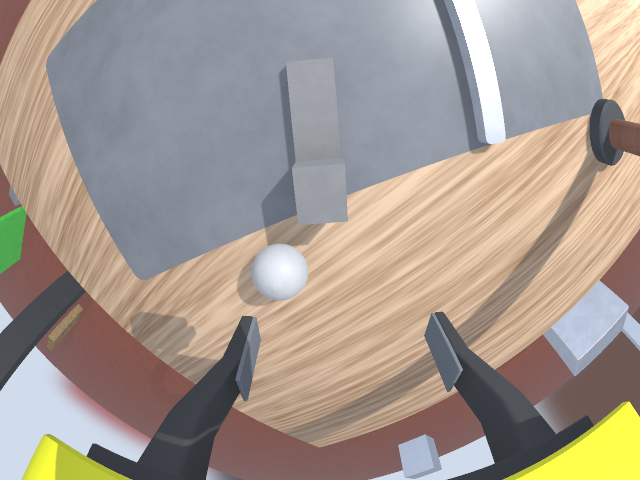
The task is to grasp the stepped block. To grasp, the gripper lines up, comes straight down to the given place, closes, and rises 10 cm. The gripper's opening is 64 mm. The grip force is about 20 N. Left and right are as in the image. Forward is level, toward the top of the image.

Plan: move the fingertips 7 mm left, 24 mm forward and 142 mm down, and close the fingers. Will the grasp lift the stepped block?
Yes.

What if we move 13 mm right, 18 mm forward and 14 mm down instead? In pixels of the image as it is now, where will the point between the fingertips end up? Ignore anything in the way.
(380, 267)

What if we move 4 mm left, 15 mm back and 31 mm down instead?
(330, 307)

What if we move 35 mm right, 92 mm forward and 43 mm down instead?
(421, 78)

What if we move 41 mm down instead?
(338, 271)
